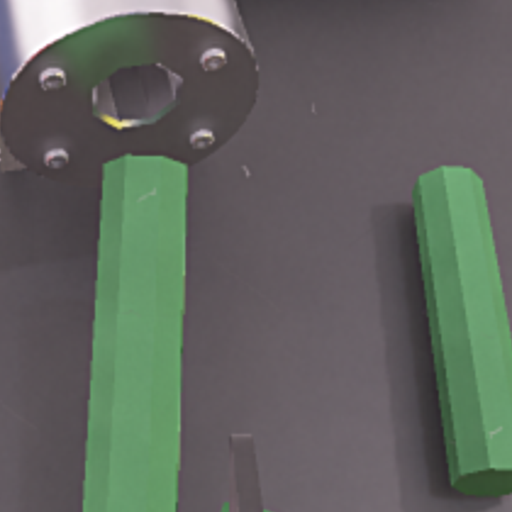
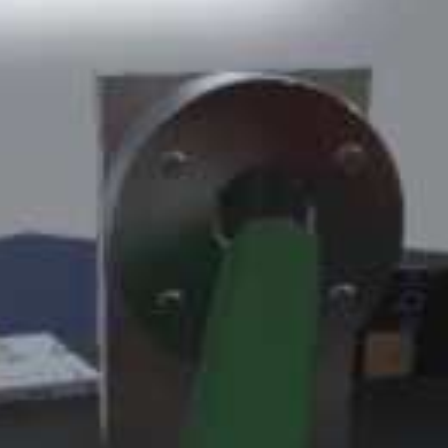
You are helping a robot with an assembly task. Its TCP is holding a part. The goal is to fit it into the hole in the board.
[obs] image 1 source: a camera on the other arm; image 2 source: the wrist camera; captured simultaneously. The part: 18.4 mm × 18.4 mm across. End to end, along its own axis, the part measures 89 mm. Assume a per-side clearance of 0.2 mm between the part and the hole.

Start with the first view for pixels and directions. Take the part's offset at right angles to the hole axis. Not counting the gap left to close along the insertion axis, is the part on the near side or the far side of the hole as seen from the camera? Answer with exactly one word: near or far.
far
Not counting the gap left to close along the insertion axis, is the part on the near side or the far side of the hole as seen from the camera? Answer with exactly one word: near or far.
far
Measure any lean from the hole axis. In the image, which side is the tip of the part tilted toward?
Right
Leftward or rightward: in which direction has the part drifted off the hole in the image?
Leftward
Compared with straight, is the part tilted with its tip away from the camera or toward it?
It's tilted with its tip toward the camera.
